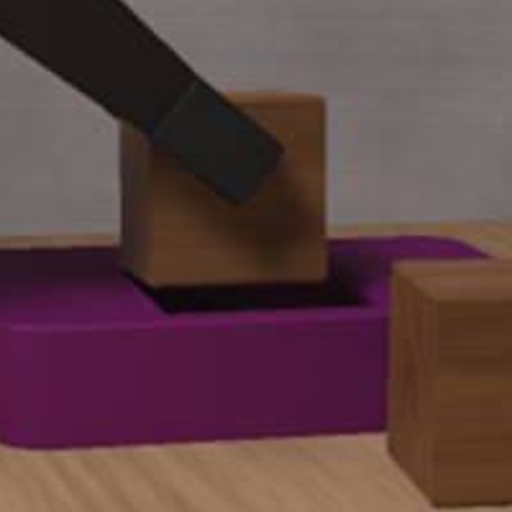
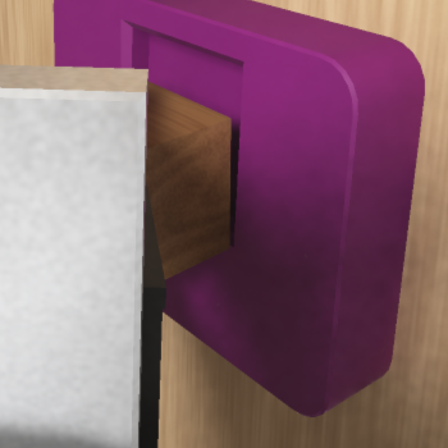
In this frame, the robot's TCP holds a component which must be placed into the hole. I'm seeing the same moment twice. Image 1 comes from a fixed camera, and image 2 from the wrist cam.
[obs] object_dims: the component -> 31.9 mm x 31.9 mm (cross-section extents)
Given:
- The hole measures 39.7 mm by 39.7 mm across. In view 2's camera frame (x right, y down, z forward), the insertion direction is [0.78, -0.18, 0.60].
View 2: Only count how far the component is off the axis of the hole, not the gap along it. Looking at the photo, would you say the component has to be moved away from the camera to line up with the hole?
Yes
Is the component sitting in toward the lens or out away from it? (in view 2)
in
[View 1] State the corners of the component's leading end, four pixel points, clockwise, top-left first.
(126, 270), (280, 266), (320, 284), (155, 289)
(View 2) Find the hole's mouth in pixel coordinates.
(174, 127)
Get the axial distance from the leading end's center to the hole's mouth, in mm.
1.1 mm
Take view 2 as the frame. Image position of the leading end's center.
(186, 159)
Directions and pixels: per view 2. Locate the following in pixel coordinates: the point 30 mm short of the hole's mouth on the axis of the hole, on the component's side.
(66, 157)
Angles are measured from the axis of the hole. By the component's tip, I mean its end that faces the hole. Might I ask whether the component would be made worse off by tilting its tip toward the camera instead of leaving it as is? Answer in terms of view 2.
Yes
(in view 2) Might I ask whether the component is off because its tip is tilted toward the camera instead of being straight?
Yes
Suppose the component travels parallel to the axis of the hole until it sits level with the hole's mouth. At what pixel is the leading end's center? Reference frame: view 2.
(189, 157)
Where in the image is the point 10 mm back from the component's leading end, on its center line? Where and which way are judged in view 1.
(220, 223)
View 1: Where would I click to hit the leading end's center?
(220, 277)
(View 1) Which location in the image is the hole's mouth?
(258, 287)
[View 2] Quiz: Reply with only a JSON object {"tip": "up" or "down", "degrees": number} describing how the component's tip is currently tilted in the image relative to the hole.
{"tip": "up", "degrees": 3}
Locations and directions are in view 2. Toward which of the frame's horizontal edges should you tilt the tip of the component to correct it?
Toward the bottom edge
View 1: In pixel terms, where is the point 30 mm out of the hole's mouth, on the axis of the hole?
(260, 123)
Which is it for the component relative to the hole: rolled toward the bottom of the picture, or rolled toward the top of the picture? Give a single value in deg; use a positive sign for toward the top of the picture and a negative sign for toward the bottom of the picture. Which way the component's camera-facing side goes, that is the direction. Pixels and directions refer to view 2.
-1
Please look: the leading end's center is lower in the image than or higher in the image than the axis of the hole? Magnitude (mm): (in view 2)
lower, 7.8 mm
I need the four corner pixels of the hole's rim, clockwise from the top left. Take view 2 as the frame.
(125, 28), (236, 68), (228, 235), (124, 175)
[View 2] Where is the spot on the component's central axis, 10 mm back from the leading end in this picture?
(152, 172)
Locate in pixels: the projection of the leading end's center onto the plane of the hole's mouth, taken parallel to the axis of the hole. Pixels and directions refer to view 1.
(220, 283)
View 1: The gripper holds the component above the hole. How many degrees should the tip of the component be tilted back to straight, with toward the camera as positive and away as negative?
-3°
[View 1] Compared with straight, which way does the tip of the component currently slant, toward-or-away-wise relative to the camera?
Toward the camera
